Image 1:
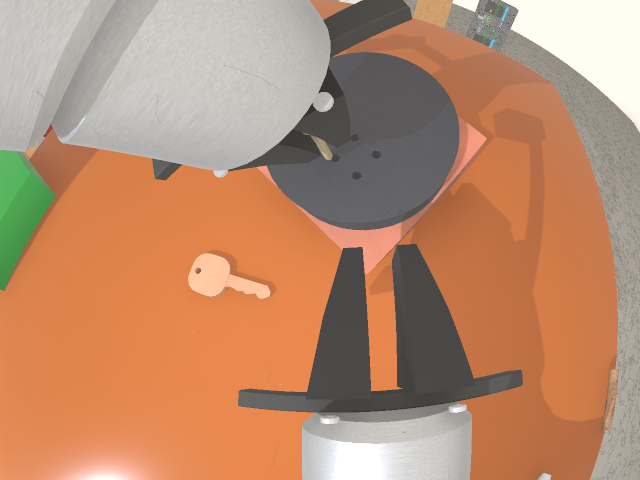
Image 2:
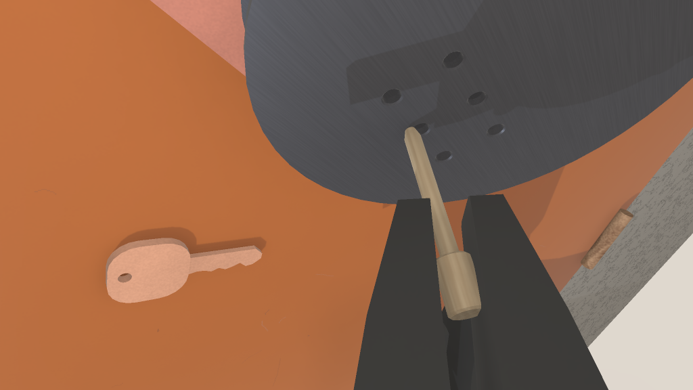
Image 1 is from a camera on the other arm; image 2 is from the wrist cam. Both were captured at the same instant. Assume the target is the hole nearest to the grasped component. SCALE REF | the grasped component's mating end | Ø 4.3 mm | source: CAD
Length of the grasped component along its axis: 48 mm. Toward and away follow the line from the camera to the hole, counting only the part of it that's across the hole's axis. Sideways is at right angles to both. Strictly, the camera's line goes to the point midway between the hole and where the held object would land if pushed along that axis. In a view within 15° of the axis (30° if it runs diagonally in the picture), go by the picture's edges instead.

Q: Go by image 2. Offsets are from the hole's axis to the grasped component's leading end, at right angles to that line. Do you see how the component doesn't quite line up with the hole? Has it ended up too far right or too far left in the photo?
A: It's ended up too far left.
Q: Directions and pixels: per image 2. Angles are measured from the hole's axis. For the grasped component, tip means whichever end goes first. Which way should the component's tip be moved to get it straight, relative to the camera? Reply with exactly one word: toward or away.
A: away
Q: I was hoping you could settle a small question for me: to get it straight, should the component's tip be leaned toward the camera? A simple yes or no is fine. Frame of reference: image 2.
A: No
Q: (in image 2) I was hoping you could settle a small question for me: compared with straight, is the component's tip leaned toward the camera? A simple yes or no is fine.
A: Yes
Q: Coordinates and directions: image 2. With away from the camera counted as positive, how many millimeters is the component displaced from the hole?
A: -1.7 mm
